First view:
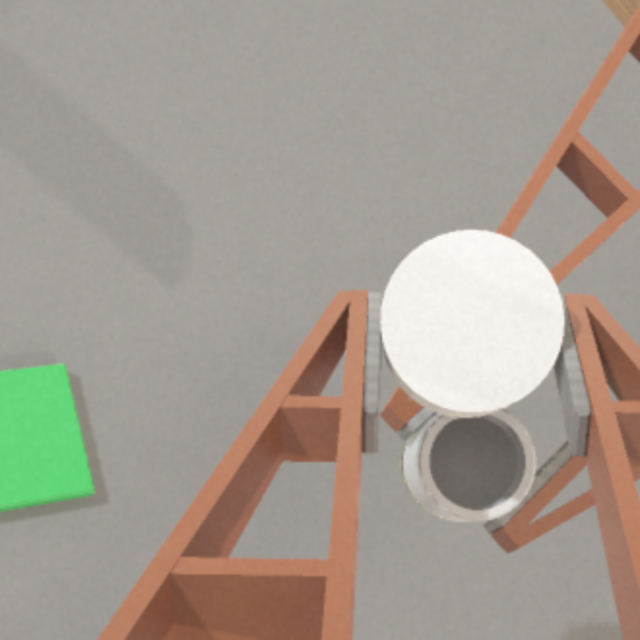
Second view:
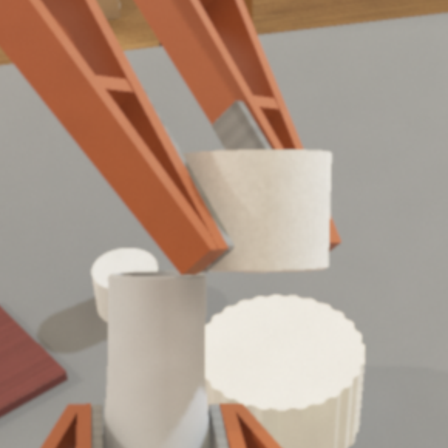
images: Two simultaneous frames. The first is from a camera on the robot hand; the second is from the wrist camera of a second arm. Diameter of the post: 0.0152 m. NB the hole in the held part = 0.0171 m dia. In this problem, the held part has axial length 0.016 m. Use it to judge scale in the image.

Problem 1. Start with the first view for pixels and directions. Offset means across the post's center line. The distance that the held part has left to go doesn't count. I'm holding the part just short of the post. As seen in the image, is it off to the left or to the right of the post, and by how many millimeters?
To the left, 1.6 mm

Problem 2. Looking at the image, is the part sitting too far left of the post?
Yes

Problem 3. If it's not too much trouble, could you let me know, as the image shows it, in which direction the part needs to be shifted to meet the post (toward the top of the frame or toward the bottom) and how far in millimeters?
Toward the bottom of the frame, 16.3 mm

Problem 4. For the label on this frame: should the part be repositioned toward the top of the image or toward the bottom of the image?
Bottom

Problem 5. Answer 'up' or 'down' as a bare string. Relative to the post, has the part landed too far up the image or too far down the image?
up
